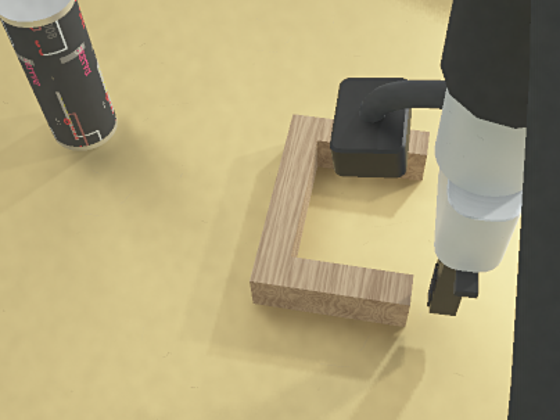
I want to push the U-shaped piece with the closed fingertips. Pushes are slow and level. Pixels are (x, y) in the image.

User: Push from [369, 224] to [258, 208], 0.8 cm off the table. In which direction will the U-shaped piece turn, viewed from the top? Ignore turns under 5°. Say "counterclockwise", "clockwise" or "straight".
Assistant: straight
